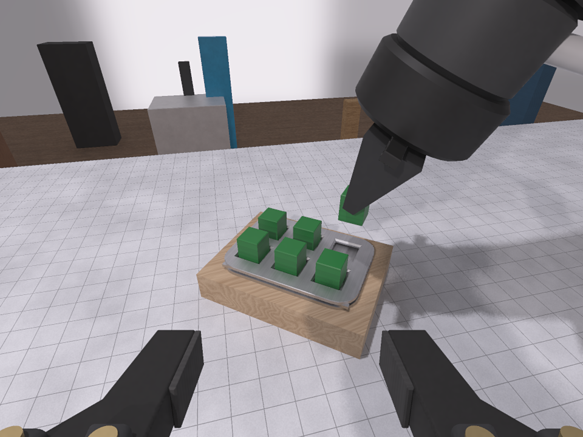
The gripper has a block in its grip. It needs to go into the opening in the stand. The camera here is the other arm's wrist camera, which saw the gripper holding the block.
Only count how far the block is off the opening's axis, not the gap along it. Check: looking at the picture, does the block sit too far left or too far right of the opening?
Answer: Too far right
